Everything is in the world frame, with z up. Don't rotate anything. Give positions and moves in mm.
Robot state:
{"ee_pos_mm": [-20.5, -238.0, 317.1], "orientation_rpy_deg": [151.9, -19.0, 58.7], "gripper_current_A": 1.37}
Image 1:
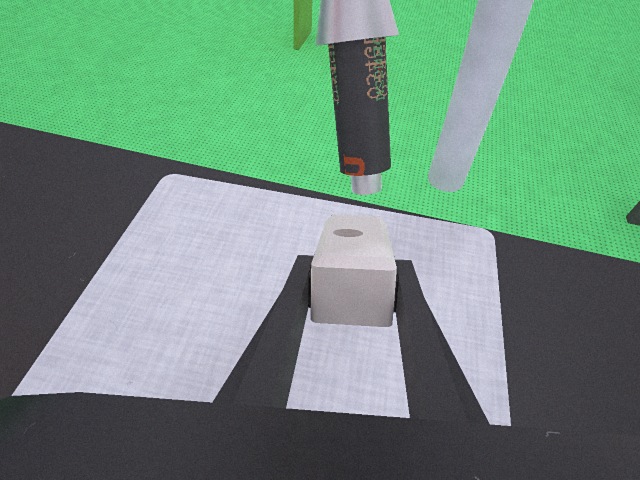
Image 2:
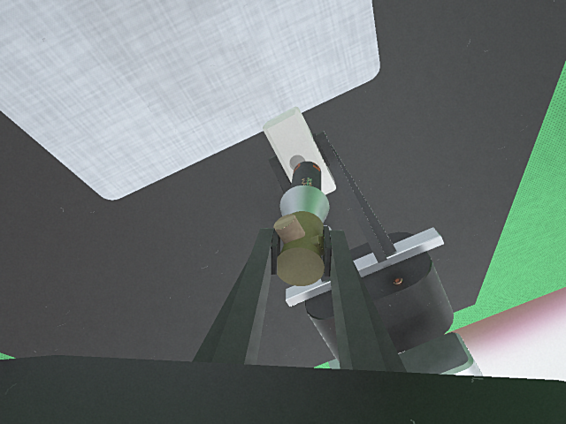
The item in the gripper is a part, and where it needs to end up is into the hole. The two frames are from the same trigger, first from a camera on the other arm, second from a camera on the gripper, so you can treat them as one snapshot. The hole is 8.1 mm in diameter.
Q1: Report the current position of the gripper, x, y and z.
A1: [-20.5, -238.0, 317.1]

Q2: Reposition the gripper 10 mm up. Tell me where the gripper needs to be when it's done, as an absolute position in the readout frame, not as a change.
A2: [-20.5, -238.0, 327.1]
